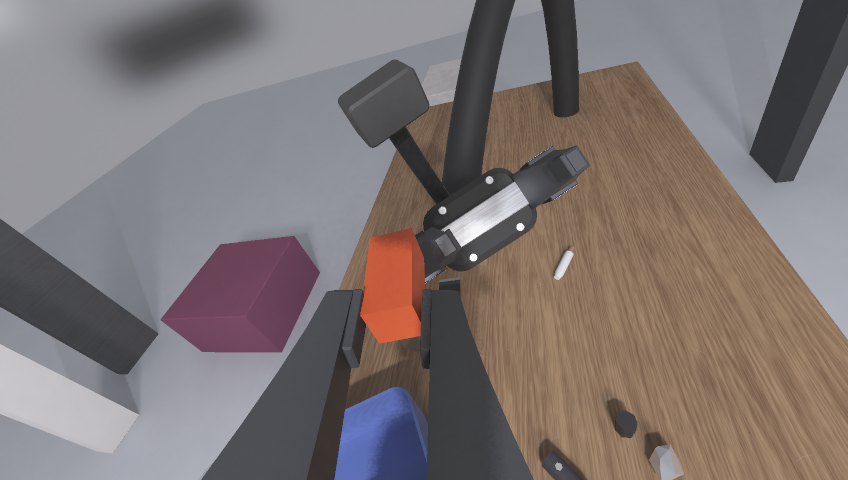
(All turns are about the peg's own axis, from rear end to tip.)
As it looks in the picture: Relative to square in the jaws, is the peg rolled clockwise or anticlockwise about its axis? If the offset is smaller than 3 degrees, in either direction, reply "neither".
Anticlockwise

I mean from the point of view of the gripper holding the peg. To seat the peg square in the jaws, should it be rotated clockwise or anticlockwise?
Clockwise

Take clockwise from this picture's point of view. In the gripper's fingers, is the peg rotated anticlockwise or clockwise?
Anticlockwise

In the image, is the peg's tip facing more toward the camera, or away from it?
Away

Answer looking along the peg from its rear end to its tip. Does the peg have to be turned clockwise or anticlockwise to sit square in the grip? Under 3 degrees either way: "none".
Clockwise
